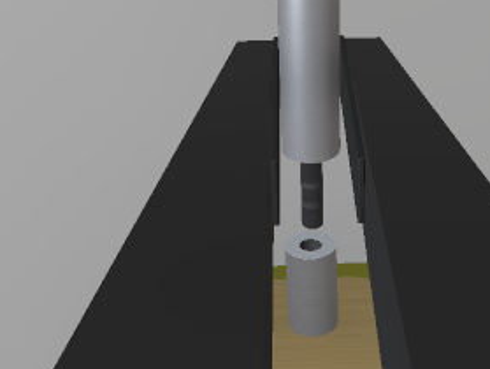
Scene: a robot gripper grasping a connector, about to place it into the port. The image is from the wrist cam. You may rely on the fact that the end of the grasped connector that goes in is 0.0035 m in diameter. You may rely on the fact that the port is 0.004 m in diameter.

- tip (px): [312, 225]

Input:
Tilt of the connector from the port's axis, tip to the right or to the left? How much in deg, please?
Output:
left, 0.7°

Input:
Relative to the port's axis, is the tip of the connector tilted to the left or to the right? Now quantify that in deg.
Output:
left, 0.7°

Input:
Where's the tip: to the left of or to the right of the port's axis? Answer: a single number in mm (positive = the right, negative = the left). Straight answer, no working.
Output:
0

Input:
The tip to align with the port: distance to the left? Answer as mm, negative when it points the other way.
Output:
0
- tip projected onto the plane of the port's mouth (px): [314, 267]
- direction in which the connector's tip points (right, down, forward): [0.02, 0.93, 0.36]

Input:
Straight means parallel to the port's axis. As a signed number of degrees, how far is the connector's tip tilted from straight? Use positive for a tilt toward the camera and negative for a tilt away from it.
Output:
-4.5°

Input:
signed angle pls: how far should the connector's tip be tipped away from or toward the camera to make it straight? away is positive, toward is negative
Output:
-4.5°

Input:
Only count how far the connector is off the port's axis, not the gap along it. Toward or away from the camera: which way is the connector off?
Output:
Toward the camera

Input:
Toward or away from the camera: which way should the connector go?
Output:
Away from the camera
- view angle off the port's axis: 59.4°
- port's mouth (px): [310, 245]
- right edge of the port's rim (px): [322, 244]
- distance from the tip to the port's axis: 7 mm
